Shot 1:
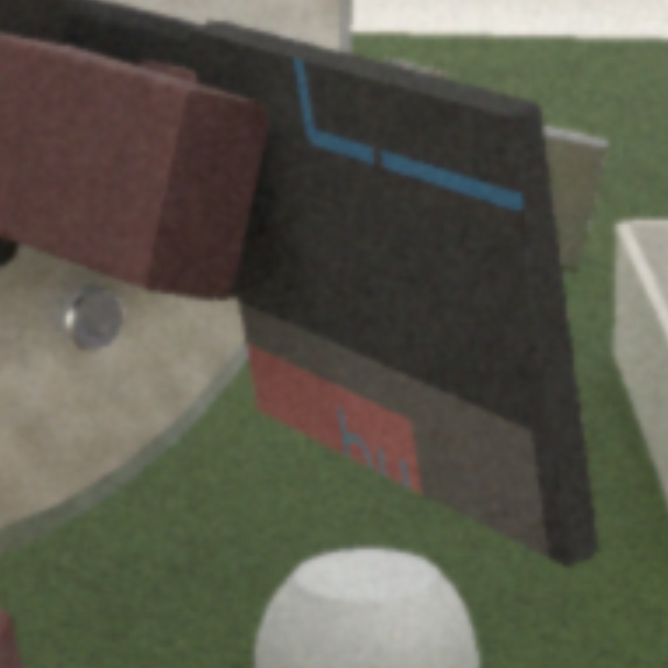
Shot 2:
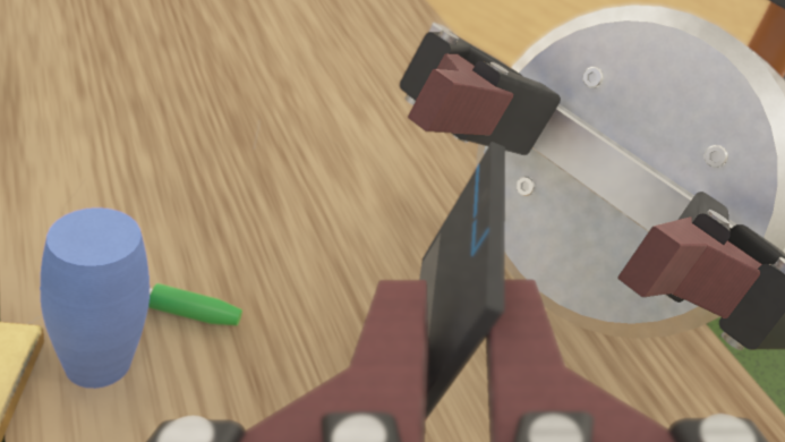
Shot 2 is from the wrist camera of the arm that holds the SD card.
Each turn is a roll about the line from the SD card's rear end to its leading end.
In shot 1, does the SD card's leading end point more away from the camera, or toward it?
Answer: toward

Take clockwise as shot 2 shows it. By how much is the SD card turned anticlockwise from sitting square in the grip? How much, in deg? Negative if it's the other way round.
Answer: -25

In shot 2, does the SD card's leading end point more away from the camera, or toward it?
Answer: away

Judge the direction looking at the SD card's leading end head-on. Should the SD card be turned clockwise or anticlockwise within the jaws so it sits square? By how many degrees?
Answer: clockwise, 25°

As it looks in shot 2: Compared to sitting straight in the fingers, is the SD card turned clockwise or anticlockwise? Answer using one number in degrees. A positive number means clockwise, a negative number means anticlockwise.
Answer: 25
